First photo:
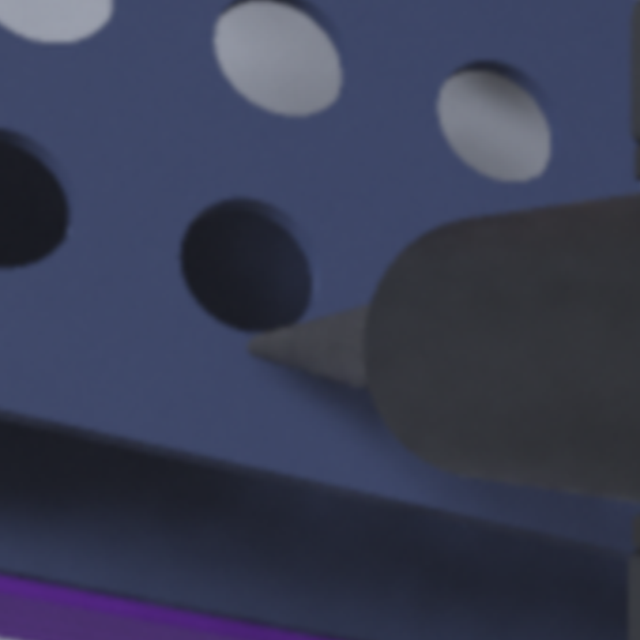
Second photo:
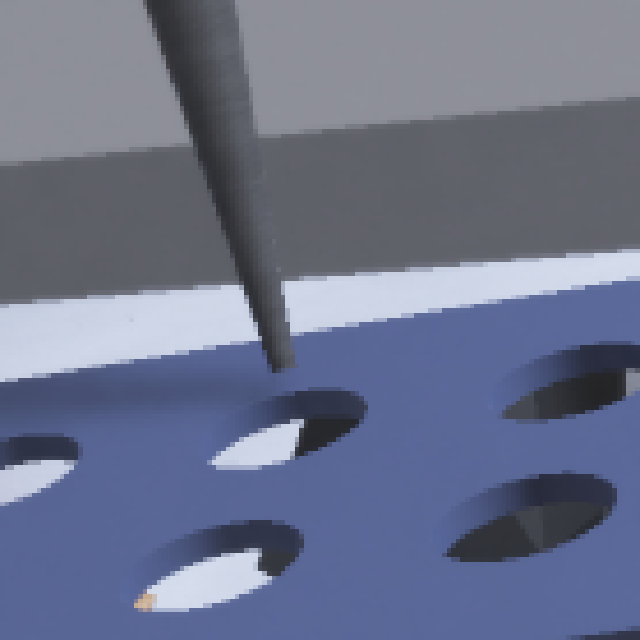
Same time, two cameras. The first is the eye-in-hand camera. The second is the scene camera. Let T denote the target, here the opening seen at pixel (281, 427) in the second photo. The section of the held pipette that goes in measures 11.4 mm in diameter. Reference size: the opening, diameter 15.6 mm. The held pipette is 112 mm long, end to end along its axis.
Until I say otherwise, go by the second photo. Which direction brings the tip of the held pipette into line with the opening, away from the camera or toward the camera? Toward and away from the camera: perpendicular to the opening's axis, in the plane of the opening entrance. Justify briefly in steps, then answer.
The second photo: tip at (283, 370), opening at (281, 427)
The first photo: tip at (257, 347), opening at (251, 265)
Let g be the gap along the axis, d the offset away from the second photo's camera, and s the offset to the right in the second photo
s ≈ 1.6 mm
In the second photo it looks 4.9 mm out along the axis: 0.93 g + 0.37 d = 4.9
In the first photo it looks -6.3 mm out along the axis: 0.49 g - 0.62 d - 0.62 s = -6.3
Solving: g = 1.4 mm, d = 9.7 mm
So: Toward

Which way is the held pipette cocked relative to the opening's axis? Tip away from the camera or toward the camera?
Toward

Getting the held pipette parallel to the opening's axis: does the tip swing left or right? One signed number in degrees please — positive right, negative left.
2
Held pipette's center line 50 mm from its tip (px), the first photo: (453, 347)
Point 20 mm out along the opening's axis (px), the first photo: (313, 186)
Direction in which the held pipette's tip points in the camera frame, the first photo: [-0.44, -0.03, 0.90]
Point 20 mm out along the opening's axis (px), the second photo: (220, 220)
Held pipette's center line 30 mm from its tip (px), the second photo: (202, 46)
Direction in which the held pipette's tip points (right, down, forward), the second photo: [0.24, 0.97, 0.06]
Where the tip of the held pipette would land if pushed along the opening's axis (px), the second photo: (288, 385)
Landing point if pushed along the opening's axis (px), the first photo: (253, 352)
